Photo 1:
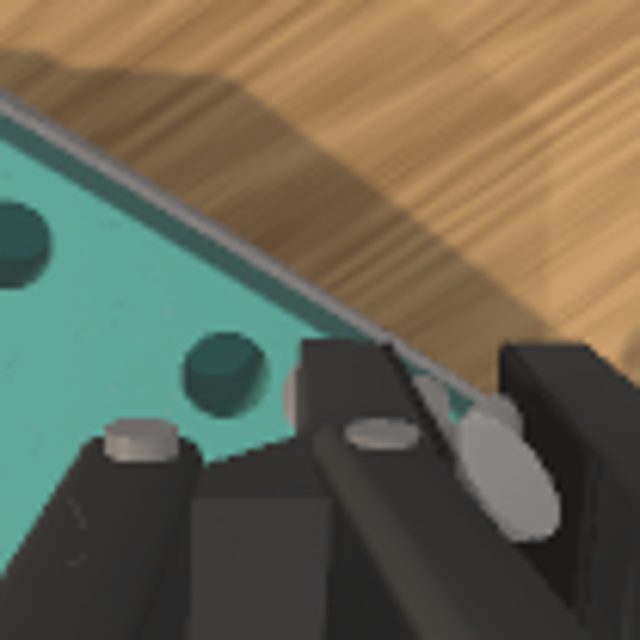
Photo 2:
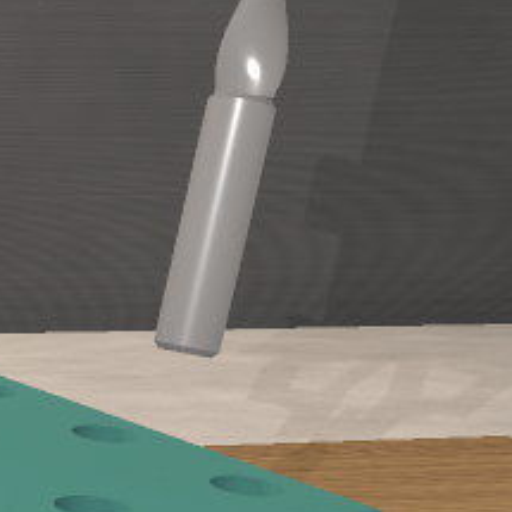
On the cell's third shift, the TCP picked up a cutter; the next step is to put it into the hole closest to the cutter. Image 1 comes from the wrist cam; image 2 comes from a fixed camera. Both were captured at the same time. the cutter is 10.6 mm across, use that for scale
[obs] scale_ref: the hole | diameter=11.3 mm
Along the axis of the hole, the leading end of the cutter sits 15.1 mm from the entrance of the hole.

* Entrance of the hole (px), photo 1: (225, 375)
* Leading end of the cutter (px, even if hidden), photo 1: (324, 396)
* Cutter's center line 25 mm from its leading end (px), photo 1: (359, 411)
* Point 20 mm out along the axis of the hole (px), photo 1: (236, 416)
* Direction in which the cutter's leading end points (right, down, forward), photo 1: [-0.02, -0.06, 1.00]
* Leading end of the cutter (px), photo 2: (185, 353)
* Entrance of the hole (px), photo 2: (105, 433)
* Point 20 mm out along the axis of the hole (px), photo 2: (122, 314)
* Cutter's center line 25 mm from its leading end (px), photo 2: (220, 195)
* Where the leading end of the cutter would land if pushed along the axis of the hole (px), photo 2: (170, 443)
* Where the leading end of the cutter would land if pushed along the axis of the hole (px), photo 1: (311, 366)

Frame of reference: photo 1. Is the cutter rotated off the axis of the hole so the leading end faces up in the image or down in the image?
Down

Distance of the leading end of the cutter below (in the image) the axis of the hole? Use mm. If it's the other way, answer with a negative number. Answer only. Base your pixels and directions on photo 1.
-1

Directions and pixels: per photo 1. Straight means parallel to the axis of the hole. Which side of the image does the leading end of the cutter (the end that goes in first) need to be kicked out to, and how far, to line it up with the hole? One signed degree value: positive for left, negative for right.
-2°

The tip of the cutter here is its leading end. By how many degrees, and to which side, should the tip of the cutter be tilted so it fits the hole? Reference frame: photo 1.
2° to the right

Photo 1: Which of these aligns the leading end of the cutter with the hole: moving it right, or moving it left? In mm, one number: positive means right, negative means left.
-11
